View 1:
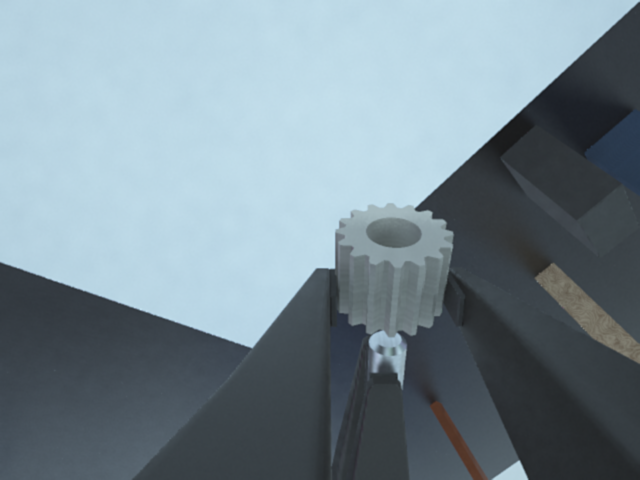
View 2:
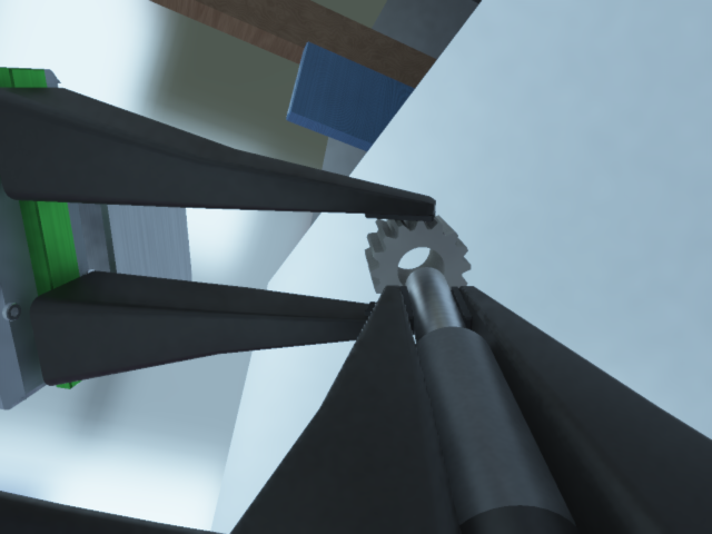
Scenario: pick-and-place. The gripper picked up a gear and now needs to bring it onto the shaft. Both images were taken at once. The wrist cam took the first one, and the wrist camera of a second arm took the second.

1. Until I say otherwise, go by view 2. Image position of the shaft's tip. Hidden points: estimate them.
[425, 284]

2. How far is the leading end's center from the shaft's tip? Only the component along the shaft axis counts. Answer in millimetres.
11.7 mm

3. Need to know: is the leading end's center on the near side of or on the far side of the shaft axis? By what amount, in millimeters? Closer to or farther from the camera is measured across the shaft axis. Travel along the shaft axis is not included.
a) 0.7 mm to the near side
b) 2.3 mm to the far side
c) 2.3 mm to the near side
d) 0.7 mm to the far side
d

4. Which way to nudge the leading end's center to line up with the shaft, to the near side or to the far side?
near side

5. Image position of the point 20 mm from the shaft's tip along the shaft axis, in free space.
[416, 257]

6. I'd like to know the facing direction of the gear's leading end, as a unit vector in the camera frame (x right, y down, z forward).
[0.07, 0.31, -0.95]

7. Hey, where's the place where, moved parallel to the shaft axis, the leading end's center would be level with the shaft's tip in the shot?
[426, 287]

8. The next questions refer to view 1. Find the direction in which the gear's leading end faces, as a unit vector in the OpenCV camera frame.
[0.02, 0.83, 0.56]

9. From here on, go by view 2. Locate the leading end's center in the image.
[421, 270]

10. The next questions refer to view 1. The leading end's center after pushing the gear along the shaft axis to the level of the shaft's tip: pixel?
[385, 337]

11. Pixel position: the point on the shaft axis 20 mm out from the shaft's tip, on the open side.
[393, 269]

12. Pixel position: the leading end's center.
[388, 298]

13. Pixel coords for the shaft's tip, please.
[388, 338]

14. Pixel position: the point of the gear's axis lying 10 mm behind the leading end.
[391, 264]

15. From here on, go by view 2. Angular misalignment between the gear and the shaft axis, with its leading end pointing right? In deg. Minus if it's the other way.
4

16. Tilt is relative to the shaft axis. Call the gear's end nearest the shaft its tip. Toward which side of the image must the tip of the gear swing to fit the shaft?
Left

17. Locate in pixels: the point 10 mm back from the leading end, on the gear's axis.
[414, 258]

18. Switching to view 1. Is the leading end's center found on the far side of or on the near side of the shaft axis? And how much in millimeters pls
0.2 mm to the far side
